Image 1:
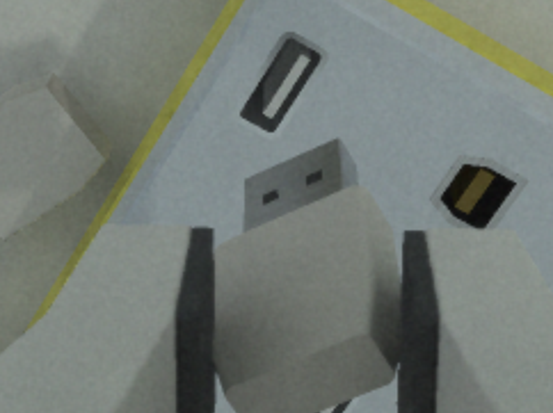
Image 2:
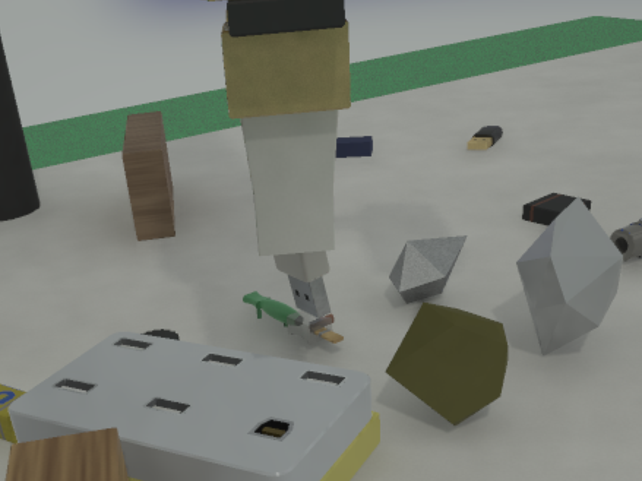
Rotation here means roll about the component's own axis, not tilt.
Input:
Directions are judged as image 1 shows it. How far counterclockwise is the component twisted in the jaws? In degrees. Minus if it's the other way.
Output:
28
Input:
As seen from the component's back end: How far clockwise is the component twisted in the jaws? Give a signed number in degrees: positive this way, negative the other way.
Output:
-28
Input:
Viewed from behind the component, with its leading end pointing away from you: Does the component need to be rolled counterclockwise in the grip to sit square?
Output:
No
